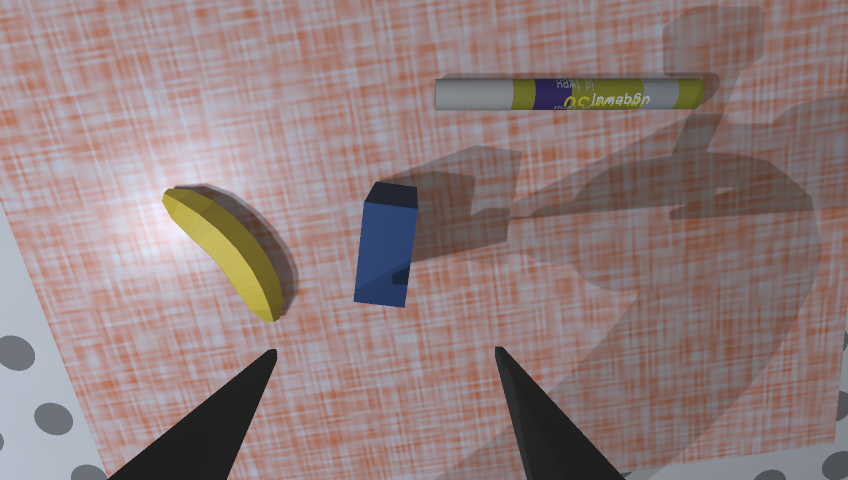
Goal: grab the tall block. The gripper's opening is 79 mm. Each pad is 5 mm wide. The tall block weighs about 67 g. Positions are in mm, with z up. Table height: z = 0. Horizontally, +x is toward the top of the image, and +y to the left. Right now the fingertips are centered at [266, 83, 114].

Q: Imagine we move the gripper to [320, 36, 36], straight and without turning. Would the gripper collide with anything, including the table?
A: Yes.

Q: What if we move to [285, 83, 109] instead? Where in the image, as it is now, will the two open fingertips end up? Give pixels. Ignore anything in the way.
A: [276, 301] and [495, 299]

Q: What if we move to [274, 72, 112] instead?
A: [306, 333] and [524, 330]
